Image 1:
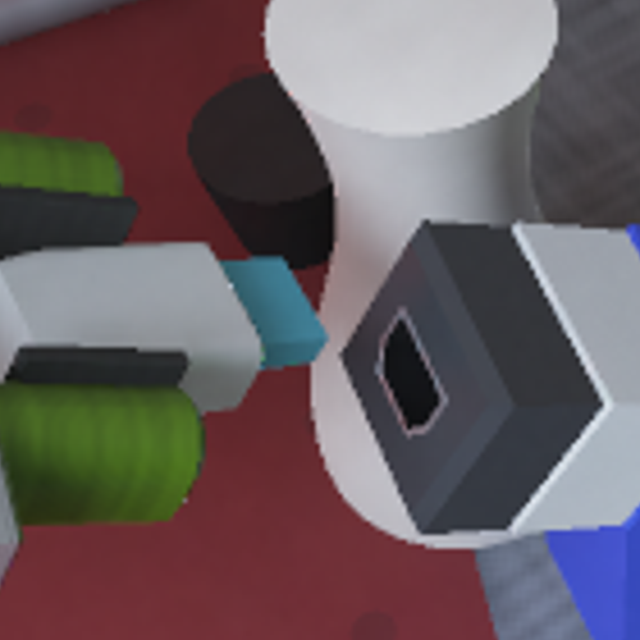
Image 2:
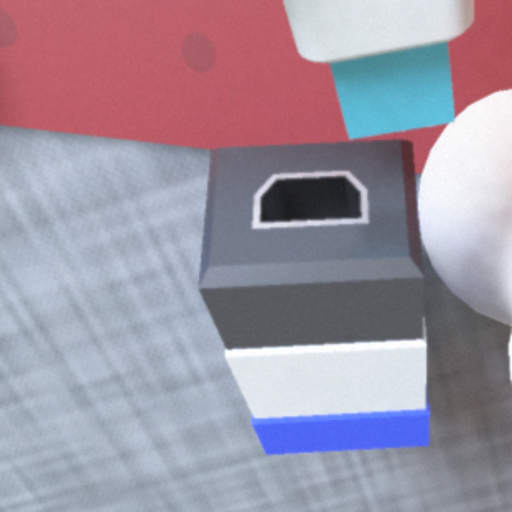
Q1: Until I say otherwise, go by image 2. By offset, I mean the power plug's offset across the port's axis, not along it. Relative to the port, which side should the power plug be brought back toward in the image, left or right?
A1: Left

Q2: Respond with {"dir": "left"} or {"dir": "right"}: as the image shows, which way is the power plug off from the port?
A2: {"dir": "right"}

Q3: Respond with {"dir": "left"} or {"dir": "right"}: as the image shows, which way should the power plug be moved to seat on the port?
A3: {"dir": "left"}

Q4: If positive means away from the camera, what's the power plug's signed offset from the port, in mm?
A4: +2.9 mm

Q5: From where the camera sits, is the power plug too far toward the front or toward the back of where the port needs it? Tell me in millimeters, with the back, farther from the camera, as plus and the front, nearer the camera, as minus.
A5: +2.9 mm

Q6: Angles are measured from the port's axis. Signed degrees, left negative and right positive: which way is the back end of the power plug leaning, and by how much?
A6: -7.9°

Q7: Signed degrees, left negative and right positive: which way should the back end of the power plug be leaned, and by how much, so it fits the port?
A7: +7.9°

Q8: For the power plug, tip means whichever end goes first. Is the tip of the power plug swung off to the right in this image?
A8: Yes.
